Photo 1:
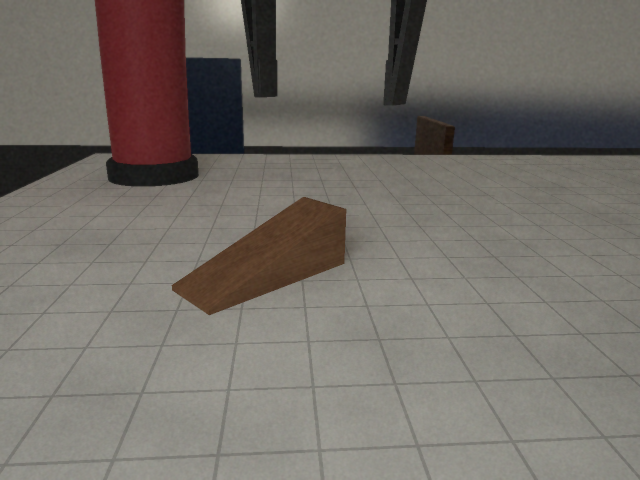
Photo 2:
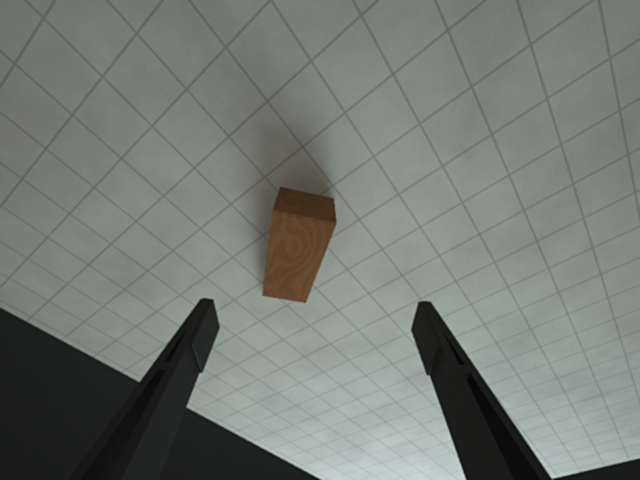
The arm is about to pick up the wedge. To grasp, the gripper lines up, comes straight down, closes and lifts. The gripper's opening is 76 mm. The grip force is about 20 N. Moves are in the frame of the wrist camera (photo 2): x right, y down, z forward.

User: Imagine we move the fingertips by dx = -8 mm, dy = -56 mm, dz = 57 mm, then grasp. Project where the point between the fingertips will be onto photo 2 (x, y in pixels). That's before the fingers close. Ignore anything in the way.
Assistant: (303, 193)

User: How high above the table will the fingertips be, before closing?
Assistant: 16 mm

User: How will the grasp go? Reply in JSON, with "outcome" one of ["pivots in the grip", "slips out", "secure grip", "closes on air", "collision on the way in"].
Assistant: {"outcome": "slips out"}
